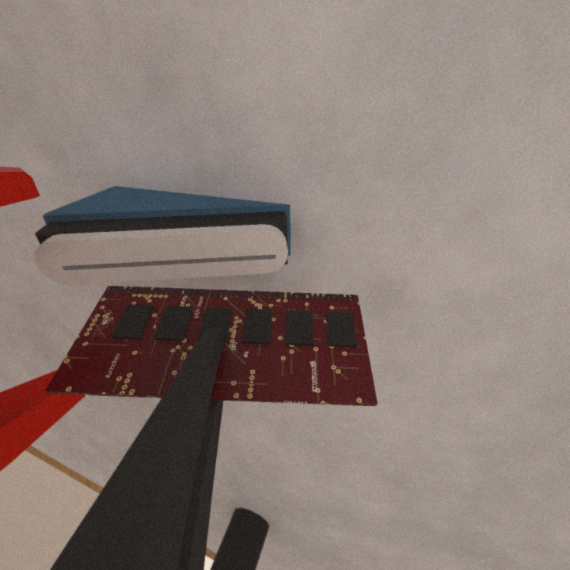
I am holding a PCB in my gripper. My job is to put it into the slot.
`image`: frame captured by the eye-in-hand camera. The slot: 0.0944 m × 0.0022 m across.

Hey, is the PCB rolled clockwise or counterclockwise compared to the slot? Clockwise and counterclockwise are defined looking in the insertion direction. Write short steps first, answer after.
Across its leading end, its midline runs from [115, 286] to [351, 295]
Matched to the slot, that would run from [116, 289] to [351, 293]
So it's rolled about 2° clockwise
So: clockwise
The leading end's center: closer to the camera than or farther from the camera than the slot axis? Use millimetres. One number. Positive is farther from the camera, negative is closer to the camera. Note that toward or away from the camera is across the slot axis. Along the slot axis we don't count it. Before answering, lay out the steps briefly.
Leading end at [232, 291], slot at [171, 263]
Gap along the axis ≈ 29.6 mm
Pushed straight in, it lands at [236, 254]
Its miss has a component of 24.9 px closer to the camera
Scale that way ≈ 1.91 px/mm
Offset = 24.9 / 1.91 = 13.0 mm
So: -13.0
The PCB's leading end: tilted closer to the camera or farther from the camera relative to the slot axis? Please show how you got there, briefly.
If it were straight, the PCB would be seen about 35° from end-on
It's seen about 46° from end-on
Its rear end leans 46 - 35 = 11° farther from the camera, so its leading end points closer to the camera
So: closer
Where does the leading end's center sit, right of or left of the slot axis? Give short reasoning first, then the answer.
Leading end at [232, 291], slot at [171, 263]
Gap along the axis ≈ 29.6 mm
Pushed straight in, it lands at [236, 254]
Its miss has a component of 60.9 px right
Scale that way ≈ 2.29 px/mm
Offset = 60.9 / 2.29 = 26.6 mm
So: right
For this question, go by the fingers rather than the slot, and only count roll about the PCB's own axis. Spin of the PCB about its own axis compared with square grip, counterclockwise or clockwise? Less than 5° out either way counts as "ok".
ok
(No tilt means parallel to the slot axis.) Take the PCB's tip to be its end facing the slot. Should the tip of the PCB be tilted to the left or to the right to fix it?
The tip should be tilted to the left.
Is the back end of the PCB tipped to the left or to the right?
left
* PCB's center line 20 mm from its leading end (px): [224, 334]
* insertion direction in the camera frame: [-0.09, -0.55, 0.83]
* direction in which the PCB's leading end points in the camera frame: [0.03, -0.70, 0.72]
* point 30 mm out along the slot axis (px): [154, 302]
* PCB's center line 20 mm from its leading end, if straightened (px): [230, 326]
